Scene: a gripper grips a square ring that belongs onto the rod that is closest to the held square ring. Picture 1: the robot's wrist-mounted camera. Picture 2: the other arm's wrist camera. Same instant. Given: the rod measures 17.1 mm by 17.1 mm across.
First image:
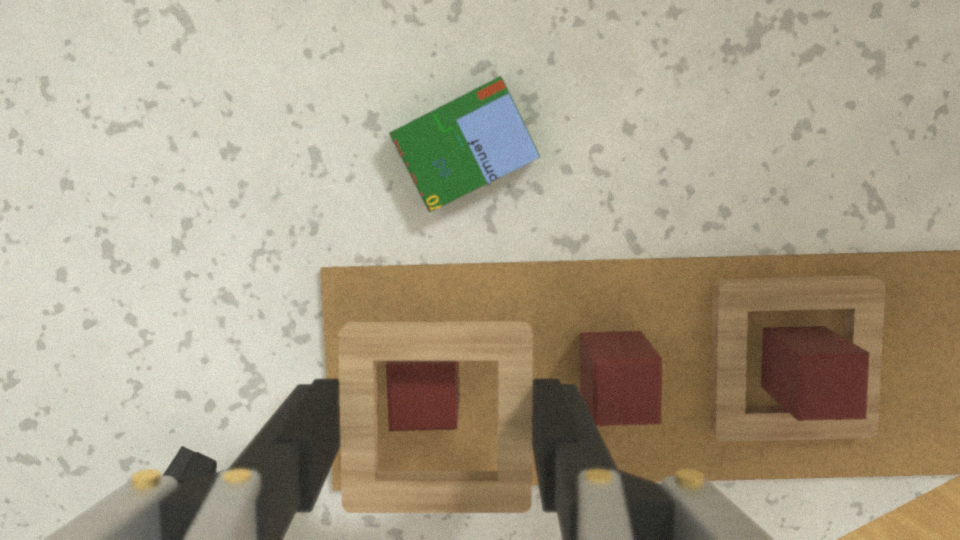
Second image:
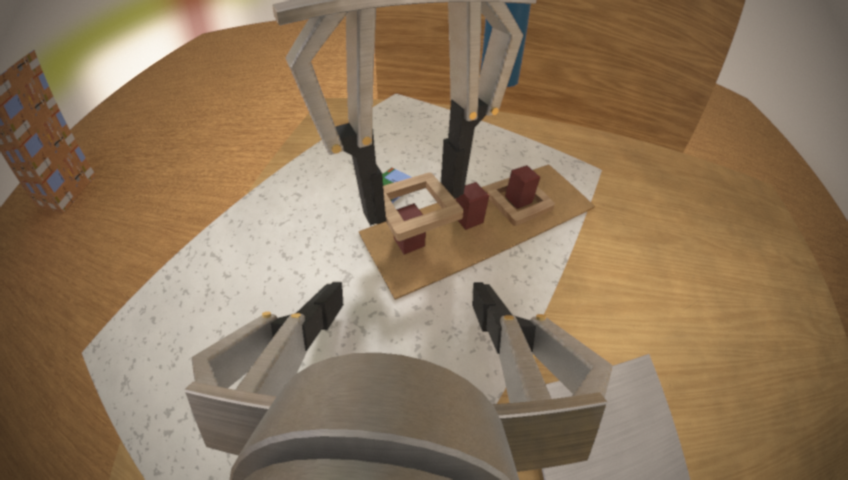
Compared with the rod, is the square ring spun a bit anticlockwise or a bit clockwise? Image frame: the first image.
clockwise

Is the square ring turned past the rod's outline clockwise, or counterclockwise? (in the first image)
clockwise

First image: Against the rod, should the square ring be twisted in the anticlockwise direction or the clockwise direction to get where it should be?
anticlockwise

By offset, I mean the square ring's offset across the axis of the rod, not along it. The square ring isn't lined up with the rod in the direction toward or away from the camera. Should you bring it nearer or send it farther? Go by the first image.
Nearer

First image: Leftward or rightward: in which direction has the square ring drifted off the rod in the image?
Rightward

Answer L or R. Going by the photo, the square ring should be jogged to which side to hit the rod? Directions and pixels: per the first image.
L

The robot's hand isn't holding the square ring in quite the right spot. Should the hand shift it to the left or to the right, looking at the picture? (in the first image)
It should shift it to the left.

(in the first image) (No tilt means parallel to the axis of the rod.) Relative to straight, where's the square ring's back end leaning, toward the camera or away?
It's leaning toward the camera.
